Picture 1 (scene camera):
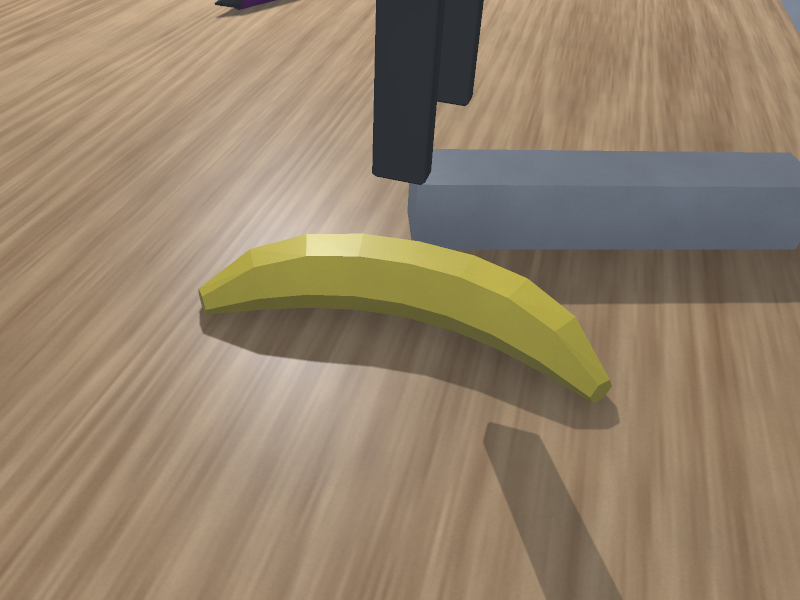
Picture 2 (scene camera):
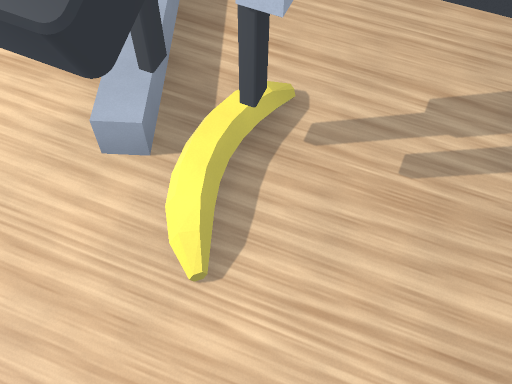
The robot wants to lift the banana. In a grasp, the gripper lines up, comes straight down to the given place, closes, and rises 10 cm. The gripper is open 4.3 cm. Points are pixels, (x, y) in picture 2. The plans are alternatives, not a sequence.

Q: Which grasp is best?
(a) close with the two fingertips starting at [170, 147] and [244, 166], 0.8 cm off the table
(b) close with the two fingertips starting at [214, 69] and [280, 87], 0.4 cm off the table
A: (a)

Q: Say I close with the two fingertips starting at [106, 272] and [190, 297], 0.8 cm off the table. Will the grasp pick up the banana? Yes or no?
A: No

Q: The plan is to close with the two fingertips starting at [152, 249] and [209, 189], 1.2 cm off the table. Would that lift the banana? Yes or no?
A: No

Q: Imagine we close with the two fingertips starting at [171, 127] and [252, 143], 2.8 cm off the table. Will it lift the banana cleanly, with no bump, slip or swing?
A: No

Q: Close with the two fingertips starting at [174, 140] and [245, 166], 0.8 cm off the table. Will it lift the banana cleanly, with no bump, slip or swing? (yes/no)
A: yes

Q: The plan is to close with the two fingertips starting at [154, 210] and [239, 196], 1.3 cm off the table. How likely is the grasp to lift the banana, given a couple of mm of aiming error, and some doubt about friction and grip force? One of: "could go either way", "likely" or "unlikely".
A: could go either way
